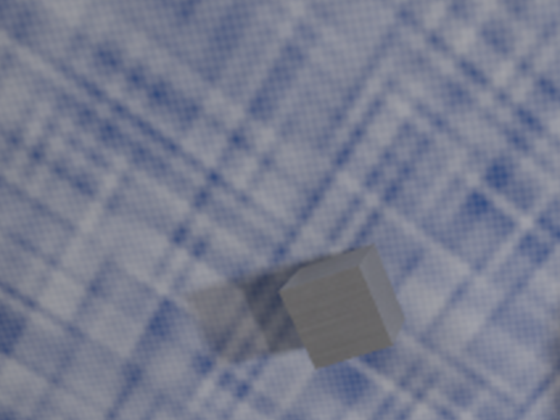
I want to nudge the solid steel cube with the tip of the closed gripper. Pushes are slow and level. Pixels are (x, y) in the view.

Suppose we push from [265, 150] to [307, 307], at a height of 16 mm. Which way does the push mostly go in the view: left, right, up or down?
down

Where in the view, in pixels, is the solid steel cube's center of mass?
[345, 305]

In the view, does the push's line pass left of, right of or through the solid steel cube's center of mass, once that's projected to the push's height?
Left of it

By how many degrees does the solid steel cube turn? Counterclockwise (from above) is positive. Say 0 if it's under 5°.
45
